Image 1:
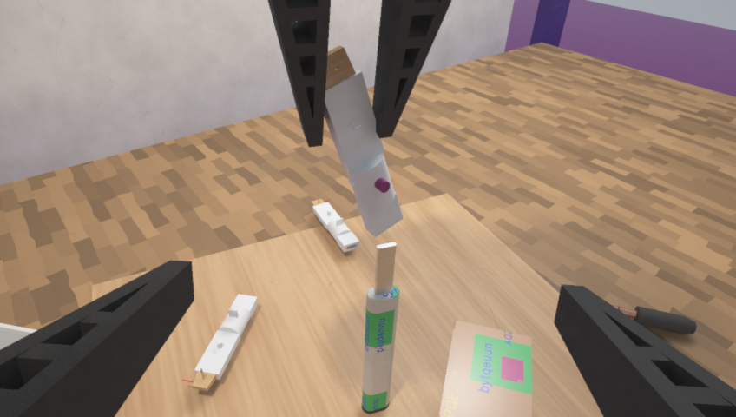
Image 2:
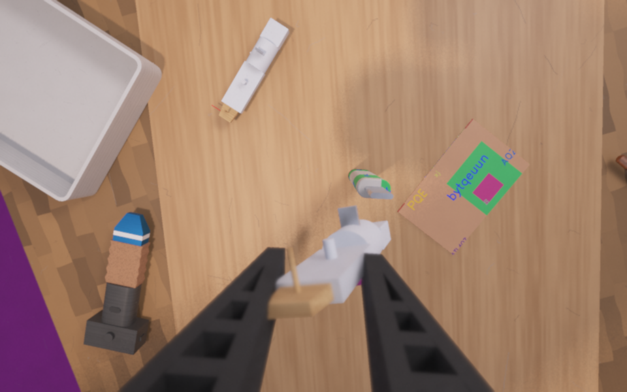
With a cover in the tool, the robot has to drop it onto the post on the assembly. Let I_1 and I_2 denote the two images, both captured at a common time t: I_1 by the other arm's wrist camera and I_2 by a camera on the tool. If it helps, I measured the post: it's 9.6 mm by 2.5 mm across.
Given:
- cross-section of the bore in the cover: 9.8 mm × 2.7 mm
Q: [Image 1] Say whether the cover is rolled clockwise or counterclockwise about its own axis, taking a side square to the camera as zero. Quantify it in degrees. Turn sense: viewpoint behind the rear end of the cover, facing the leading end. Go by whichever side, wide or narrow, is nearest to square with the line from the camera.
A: counterclockwise, 23°
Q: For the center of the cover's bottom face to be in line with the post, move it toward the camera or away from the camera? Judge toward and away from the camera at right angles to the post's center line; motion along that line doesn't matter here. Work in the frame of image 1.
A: away
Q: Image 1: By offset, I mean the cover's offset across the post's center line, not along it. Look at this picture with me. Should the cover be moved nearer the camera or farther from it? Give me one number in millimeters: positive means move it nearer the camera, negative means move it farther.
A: -13.1 mm
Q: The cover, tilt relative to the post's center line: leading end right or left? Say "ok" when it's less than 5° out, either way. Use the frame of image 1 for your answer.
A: right
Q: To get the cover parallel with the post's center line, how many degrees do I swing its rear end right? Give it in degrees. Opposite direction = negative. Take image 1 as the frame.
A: 16
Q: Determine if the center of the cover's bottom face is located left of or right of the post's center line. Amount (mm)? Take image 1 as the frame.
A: left, 1.4 mm
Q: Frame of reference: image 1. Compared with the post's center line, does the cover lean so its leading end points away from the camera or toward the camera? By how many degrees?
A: away, 8°
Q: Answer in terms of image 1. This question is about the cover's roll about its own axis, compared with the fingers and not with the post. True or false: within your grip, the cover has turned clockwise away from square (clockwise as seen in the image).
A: False
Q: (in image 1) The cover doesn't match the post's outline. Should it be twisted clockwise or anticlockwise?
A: clockwise
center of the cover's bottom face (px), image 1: (384, 224)
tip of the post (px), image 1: (386, 245)
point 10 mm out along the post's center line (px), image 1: (387, 227)
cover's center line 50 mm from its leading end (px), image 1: (351, 120)
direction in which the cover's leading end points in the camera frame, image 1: [0.25, 0.73, 0.64]
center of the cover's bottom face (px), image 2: (370, 232)
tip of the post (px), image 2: (382, 195)
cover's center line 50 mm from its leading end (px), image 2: (328, 272)
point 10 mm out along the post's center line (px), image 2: (385, 198)
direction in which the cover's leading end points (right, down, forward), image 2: [0.33, -0.11, 0.94]
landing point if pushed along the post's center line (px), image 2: (364, 221)
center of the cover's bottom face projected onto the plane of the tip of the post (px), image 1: (382, 264)
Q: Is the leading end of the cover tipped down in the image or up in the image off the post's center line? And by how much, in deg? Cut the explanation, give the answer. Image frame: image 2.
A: 0°
